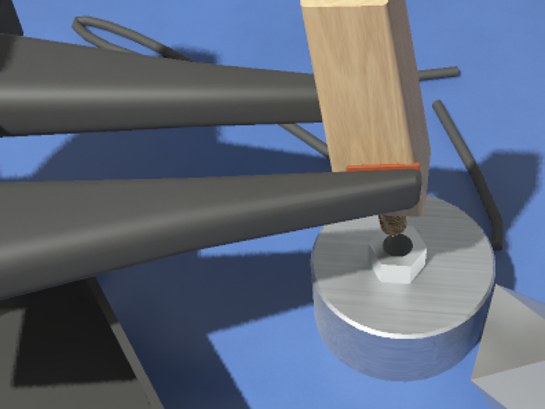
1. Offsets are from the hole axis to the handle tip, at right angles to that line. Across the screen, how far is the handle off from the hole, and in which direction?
1.5 mm to the left

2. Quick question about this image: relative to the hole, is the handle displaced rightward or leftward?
It's displaced leftward.

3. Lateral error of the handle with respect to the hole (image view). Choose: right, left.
Left

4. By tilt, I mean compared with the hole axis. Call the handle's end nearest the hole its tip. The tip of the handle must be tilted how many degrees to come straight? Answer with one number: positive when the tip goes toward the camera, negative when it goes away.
+9°

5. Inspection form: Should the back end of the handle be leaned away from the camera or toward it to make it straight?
The back end should be leaned 9° away from the camera.

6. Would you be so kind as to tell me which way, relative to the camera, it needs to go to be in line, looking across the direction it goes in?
Toward the camera

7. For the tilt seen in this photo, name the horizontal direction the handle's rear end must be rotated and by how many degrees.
Right, 7°

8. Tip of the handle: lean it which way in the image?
Left

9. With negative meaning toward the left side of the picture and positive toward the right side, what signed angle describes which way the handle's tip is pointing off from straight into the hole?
+7°
